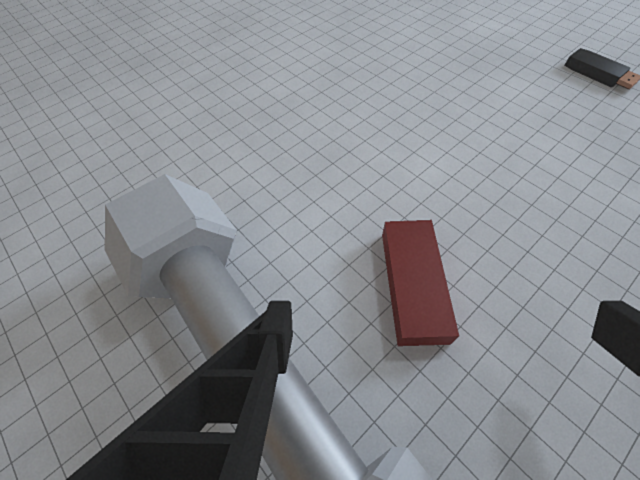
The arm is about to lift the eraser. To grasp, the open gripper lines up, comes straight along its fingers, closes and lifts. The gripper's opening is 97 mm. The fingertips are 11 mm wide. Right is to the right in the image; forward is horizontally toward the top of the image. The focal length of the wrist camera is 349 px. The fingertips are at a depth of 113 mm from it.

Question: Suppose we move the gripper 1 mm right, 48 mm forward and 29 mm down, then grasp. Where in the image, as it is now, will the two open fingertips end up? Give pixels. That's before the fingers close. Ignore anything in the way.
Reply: (304, 241) and (512, 240)

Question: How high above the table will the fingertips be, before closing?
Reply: 11 mm

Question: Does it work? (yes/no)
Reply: yes

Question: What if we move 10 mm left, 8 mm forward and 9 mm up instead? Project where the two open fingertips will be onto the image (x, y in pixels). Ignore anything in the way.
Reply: (261, 286) and (569, 285)

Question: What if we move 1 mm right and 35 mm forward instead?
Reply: (298, 230) and (556, 228)
